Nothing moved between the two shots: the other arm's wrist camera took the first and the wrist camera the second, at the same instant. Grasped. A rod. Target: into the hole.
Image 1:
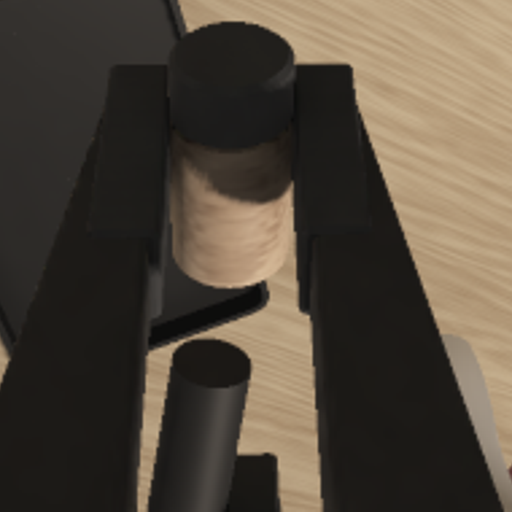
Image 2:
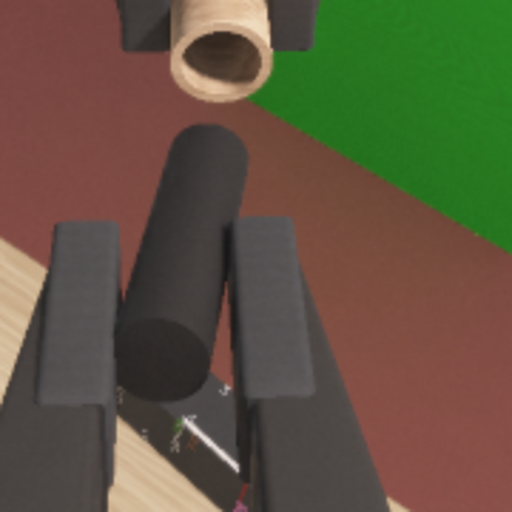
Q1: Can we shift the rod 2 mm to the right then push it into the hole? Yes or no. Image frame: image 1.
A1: No. Swing the rod's tail end 9° to the right and 13° away from the viewer, pivoting on its tip. Then make that move, and guide it straight in.
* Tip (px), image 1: [212, 362]
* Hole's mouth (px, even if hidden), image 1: [230, 244]
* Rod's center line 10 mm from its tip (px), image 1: [198, 440]
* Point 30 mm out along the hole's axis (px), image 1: [229, 444]
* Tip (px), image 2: [208, 159]
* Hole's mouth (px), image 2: [221, 63]
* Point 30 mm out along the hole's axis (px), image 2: [231, 249]
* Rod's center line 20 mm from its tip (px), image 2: [182, 264]
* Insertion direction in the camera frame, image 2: [-0.08, -0.59, 0.80]
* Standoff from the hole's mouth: 17 mm
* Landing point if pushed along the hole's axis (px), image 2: [204, 62]
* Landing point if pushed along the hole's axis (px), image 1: [211, 245]
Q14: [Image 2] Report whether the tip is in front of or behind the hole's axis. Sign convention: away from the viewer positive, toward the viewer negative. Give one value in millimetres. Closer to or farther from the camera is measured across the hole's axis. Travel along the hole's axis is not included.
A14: 0
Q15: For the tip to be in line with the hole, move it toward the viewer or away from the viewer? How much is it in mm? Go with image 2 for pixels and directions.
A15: 0 mm
